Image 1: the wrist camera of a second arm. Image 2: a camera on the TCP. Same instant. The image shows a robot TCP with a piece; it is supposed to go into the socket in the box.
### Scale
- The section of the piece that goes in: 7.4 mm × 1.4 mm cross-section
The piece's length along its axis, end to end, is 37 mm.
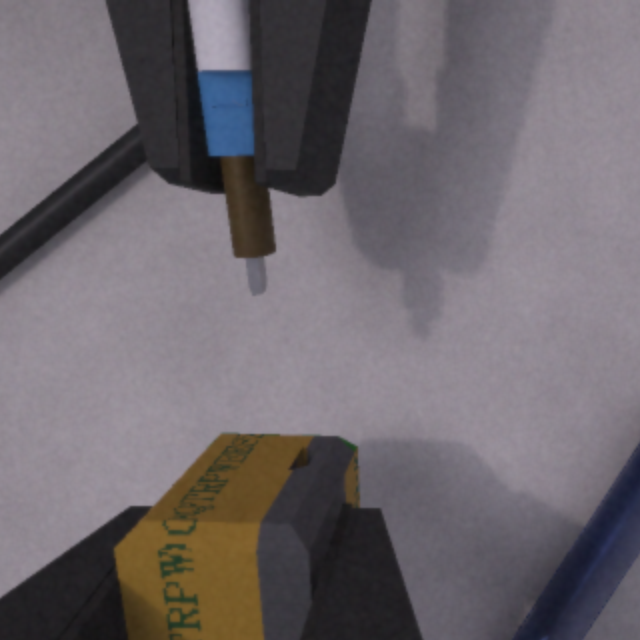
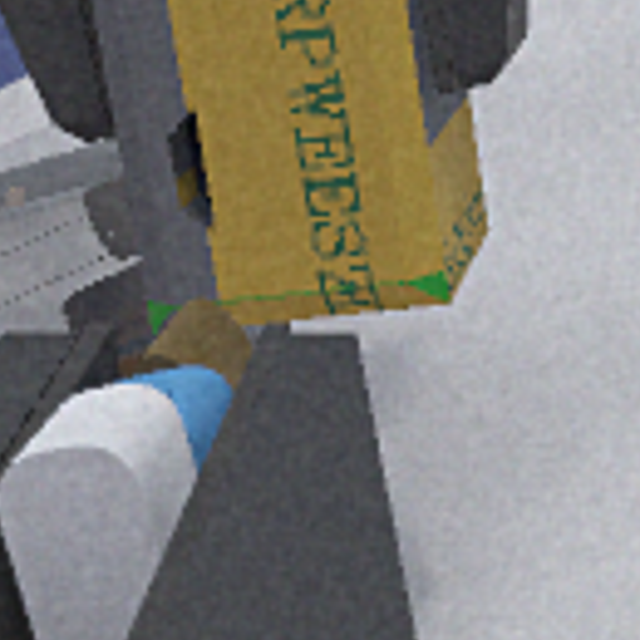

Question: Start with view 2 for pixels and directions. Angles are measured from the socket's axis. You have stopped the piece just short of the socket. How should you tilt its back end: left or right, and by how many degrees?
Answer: Left, 3°
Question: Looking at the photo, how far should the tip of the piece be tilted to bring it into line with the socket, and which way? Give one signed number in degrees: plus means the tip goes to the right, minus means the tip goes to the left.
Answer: 3°
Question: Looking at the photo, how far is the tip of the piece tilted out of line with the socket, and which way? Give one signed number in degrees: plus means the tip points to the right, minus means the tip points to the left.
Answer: -3°
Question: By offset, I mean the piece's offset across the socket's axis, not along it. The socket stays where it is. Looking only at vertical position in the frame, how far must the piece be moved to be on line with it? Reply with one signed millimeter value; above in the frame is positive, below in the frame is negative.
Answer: +7.9 mm
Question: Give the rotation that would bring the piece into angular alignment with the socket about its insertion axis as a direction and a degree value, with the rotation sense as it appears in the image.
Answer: clockwise 5 deg
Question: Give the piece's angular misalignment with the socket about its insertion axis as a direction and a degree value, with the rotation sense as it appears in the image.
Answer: anticlockwise 5 deg
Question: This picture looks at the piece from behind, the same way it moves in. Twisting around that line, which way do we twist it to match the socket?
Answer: Clockwise.
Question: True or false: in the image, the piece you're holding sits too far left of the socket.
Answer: False
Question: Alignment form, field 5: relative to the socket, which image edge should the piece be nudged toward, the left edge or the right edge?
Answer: Left edge
